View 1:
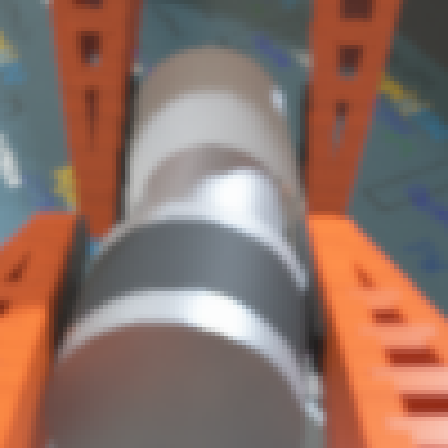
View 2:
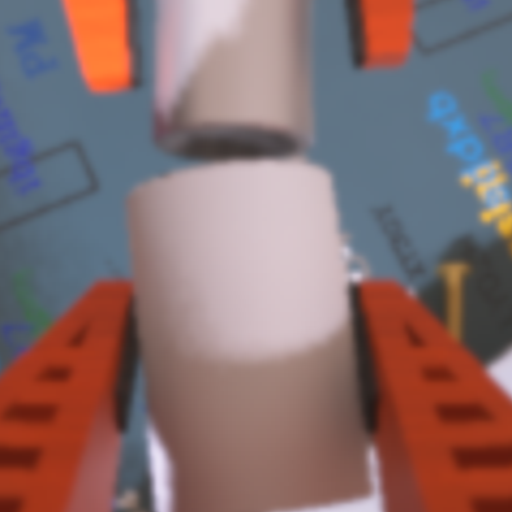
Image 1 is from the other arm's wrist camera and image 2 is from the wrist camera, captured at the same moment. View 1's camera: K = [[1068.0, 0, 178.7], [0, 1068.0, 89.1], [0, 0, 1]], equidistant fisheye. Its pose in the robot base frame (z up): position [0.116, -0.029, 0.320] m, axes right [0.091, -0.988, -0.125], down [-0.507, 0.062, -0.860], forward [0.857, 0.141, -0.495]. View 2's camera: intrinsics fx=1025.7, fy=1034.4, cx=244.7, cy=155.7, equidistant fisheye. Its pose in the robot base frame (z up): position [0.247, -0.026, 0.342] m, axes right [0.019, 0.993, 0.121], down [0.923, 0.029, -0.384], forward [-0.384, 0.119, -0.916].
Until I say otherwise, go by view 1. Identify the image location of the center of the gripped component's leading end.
[218, 241]

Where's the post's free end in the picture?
[212, 208]

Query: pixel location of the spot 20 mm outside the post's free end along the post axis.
[225, 133]

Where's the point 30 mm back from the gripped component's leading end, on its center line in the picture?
[208, 123]

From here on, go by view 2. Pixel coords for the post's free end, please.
[233, 145]

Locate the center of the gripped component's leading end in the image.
[227, 190]

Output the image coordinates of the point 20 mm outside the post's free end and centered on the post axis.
[232, 355]

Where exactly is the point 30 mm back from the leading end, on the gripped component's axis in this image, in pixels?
[264, 489]

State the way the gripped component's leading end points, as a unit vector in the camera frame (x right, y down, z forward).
[-0.12, -0.95, 0.29]

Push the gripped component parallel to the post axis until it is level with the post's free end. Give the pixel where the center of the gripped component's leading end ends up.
[228, 160]

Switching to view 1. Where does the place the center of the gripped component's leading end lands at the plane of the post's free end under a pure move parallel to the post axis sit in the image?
[216, 255]

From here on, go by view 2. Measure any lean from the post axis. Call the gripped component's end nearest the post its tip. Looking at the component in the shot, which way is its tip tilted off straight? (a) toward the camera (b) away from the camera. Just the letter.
b

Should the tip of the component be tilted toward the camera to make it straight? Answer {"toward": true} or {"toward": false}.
{"toward": true}

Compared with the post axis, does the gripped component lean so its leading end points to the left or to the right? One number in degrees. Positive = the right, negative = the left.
-7

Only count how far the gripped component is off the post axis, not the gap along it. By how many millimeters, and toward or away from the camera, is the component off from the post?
6.0 mm away from the camera.

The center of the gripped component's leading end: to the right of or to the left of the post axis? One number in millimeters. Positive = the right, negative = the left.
-0.5

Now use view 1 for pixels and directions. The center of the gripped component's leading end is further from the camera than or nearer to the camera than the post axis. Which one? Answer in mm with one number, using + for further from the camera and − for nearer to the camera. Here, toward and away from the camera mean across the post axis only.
5.9
